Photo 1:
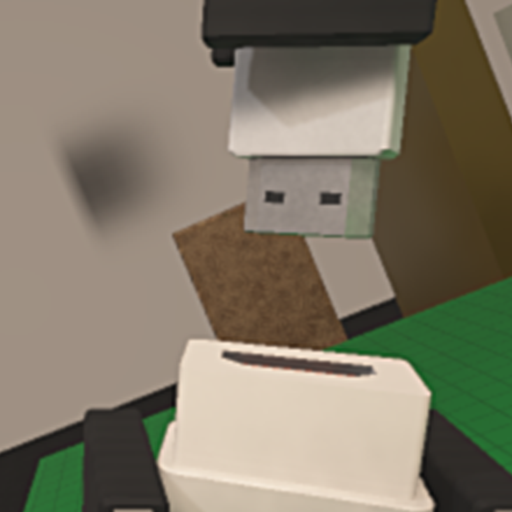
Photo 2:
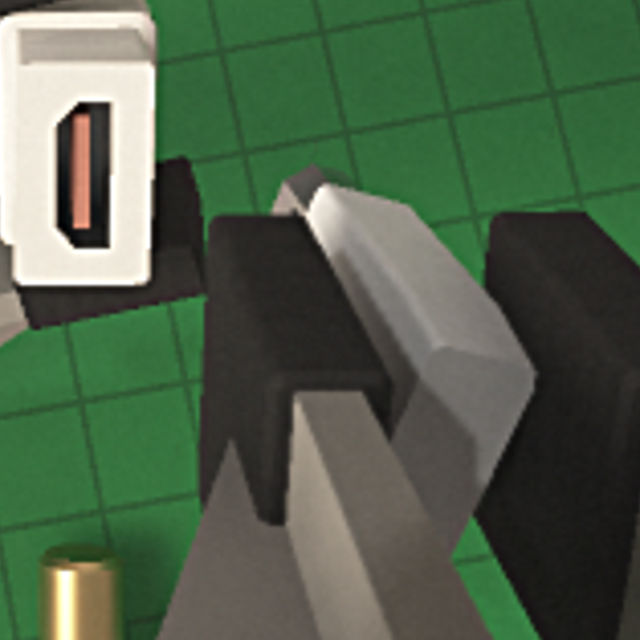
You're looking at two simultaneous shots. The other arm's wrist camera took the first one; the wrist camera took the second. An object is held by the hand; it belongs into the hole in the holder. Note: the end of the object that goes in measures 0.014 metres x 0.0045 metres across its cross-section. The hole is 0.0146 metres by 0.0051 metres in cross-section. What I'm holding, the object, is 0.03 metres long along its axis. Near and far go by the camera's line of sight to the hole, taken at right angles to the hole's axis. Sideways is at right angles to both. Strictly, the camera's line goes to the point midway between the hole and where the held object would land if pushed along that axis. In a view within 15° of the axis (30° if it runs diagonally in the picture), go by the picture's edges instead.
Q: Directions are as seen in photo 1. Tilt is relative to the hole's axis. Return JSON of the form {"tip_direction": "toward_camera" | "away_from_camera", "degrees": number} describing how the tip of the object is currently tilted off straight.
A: {"tip_direction": "toward_camera", "degrees": 4}
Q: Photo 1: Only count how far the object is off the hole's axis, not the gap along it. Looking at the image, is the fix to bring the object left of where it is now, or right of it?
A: The fix is to bring it right.
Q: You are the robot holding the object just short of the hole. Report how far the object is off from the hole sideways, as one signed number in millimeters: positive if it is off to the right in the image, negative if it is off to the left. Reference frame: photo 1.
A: -1 mm
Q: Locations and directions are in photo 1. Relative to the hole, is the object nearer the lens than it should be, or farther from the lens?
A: Farther
